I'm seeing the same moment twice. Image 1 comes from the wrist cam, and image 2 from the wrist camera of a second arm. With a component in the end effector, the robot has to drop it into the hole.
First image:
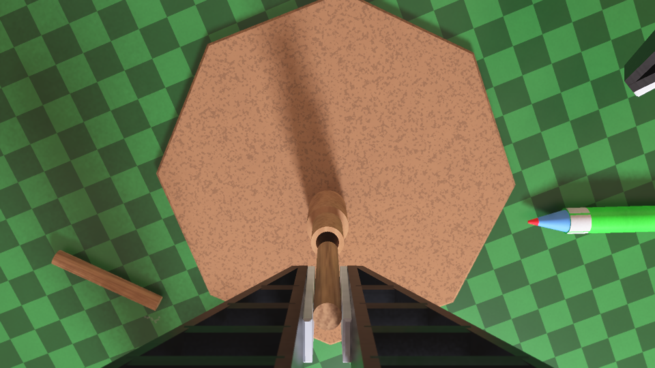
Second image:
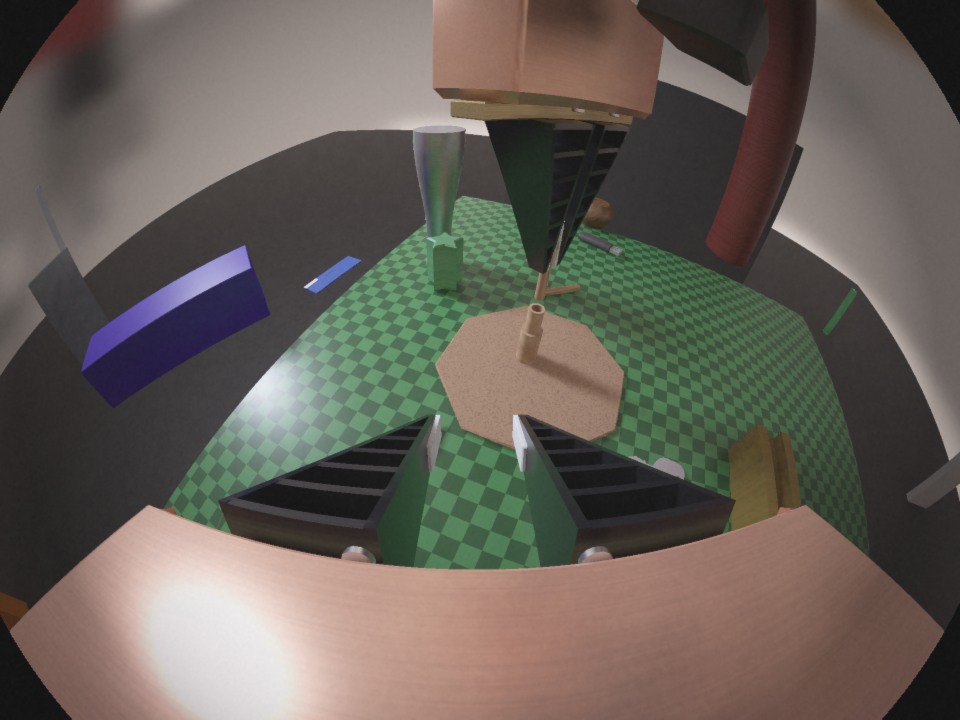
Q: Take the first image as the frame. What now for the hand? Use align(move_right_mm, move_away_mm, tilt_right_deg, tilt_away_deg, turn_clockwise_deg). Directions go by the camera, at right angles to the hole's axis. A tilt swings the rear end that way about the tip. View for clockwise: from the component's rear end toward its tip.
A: align(-0.1, 0.0, 0, 0, 0)
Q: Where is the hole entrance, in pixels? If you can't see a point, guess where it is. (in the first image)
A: [327, 242]
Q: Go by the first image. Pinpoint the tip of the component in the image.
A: [327, 251]
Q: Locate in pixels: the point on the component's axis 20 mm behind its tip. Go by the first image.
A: [327, 277]
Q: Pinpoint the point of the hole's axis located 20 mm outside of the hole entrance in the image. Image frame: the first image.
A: [327, 266]
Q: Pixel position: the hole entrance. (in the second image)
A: [536, 308]
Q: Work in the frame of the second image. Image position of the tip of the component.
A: [539, 297]
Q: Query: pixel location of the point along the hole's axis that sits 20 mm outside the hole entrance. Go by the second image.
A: [543, 280]
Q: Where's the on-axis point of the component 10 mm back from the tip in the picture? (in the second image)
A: [542, 283]
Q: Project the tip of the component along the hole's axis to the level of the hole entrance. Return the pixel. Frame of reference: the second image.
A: [536, 308]
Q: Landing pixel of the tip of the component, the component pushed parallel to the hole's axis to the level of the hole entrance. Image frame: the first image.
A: [327, 242]
